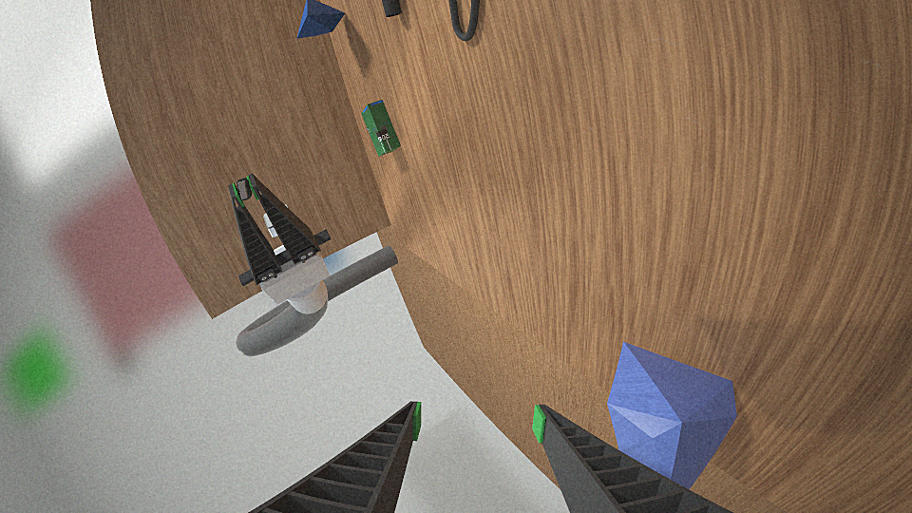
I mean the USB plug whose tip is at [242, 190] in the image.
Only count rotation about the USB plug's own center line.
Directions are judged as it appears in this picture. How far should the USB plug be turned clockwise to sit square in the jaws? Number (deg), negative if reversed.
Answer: -10
